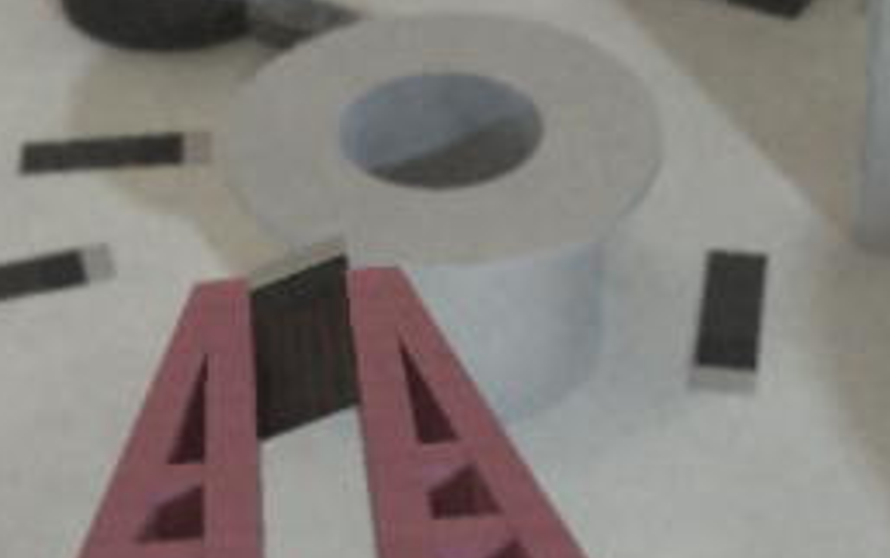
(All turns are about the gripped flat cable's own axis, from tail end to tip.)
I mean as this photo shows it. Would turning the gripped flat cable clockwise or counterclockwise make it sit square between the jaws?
Clockwise
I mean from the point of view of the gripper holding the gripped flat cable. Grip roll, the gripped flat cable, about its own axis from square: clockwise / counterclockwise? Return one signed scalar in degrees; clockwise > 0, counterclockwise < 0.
-18
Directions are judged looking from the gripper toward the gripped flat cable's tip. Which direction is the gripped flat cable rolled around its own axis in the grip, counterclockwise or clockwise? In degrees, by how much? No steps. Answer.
Counterclockwise, 18°
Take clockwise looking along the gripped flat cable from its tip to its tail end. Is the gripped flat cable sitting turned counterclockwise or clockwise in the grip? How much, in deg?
Clockwise, 18°
